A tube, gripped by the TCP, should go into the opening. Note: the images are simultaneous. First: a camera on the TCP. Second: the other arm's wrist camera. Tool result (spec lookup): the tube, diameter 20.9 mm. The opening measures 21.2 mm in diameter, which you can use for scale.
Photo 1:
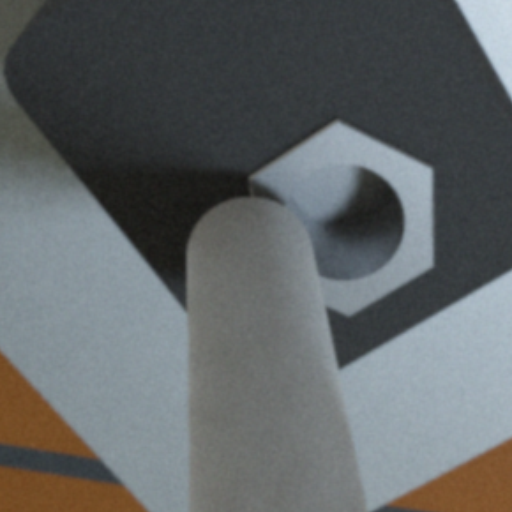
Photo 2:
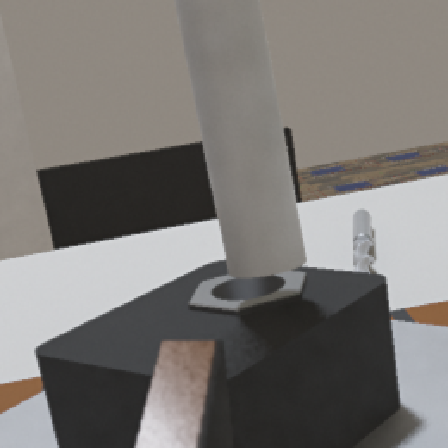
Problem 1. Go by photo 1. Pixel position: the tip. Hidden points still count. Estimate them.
x=250, y=257

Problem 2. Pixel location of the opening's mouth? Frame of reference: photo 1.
x=343, y=224

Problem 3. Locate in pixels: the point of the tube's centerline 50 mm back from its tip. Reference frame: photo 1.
x=266, y=411

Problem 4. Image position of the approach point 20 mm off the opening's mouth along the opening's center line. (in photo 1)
x=344, y=274

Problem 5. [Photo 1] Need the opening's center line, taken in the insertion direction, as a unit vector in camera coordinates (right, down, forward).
[0.00, -0.60, 0.80]

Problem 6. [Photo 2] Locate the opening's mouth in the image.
x=248, y=287

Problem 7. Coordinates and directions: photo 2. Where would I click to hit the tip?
x=268, y=267

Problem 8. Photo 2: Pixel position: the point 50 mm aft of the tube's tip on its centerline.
x=231, y=76

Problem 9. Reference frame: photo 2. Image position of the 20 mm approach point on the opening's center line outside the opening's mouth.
x=237, y=218

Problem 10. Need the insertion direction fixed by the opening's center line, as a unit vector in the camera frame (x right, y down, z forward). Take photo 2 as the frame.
[0.11, 0.93, 0.35]

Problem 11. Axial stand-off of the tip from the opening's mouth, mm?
9.4 mm

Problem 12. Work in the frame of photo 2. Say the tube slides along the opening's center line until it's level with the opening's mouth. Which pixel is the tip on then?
x=273, y=300

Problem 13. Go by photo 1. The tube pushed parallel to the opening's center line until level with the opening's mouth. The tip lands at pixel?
x=253, y=235

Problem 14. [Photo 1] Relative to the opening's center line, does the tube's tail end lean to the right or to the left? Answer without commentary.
right

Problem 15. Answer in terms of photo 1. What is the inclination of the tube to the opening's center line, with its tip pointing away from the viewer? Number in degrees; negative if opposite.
1

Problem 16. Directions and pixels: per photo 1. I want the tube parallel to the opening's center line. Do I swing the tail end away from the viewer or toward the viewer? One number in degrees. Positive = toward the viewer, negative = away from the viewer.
-1

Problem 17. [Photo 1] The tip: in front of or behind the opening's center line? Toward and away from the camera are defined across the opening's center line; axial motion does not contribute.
behind

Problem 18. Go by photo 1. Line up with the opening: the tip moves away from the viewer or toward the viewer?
toward
